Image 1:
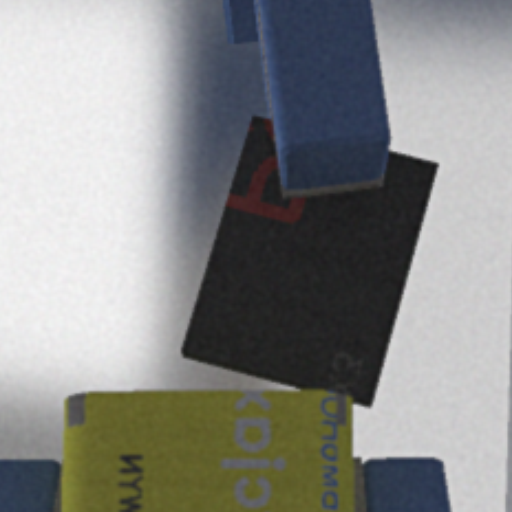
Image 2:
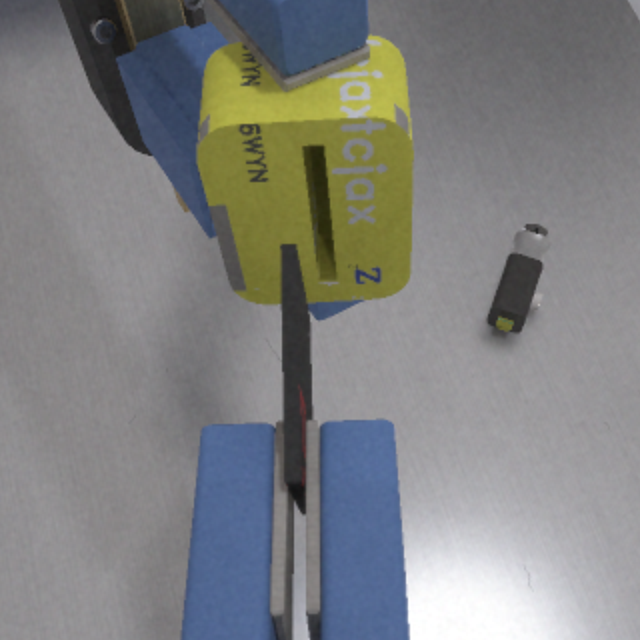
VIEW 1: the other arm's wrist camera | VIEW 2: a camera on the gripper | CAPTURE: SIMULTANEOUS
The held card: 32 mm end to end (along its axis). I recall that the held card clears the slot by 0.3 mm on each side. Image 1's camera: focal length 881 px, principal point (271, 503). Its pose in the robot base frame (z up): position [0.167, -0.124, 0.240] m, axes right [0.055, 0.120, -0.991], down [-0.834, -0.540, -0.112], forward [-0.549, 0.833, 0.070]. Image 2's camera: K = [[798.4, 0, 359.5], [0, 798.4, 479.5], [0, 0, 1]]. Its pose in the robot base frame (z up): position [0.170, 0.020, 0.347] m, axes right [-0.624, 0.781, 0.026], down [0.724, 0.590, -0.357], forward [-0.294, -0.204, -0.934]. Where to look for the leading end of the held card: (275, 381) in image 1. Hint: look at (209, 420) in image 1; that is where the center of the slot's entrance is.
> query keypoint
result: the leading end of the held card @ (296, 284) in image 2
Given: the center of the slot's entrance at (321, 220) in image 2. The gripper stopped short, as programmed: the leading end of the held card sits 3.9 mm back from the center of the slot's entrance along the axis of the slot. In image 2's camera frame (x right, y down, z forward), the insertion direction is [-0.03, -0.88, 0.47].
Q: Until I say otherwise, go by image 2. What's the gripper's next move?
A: Tilt the held card's rear end 16° to the near side, pivoting on its leading end. Shift the held card 0.0035 m right and 0.0086 m to the near side. Then push it straight in.
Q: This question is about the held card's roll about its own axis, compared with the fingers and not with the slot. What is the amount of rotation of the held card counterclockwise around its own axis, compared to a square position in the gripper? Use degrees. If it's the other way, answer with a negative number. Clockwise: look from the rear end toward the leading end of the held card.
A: 1
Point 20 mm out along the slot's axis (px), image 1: (210, 268)
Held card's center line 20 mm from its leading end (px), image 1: (319, 230)
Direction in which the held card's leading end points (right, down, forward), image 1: [-0.27, 0.95, -0.12]
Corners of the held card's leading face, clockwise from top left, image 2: (280, 243), (296, 242), (310, 317), (297, 317)
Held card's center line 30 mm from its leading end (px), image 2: (301, 486)
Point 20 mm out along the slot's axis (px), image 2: (323, 335)
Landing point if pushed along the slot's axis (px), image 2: (297, 264)
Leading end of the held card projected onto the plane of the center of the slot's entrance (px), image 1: (276, 412)
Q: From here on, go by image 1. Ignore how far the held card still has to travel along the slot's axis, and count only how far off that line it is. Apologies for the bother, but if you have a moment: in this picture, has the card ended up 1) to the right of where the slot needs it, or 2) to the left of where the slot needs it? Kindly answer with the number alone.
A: 1
